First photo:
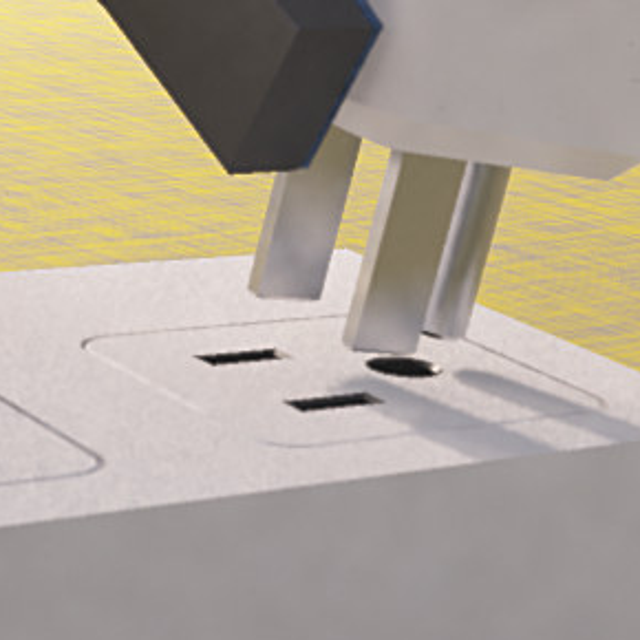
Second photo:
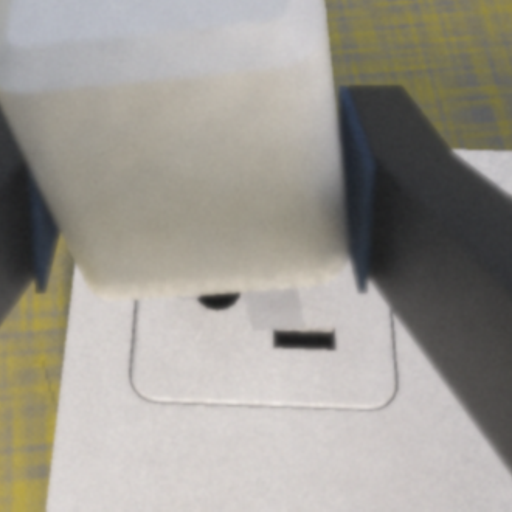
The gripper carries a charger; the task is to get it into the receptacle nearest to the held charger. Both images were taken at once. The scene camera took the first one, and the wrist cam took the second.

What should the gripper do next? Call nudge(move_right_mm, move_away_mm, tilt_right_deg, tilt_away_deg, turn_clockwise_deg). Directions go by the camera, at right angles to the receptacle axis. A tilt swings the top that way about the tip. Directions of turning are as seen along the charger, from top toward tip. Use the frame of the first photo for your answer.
nudge(-2.6, -2.5, -9, -2, 2)
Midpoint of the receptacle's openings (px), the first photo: (343, 373)
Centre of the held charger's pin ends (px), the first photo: (379, 329)
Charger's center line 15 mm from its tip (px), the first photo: (428, 145)
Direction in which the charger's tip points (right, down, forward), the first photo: [-0.26, 0.93, 0.27]
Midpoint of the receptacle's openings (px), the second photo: (263, 289)
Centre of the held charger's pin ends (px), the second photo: (236, 281)
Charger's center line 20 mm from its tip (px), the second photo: (212, 192)
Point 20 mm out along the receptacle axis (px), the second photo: (270, 213)
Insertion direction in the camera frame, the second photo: [0.00, 0.61, 0.79]
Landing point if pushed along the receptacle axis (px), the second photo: (235, 292)
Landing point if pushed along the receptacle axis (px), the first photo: (376, 367)

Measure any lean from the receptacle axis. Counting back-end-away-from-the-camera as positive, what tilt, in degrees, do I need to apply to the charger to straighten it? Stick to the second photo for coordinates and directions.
-3 degrees

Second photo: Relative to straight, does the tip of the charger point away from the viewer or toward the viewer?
toward
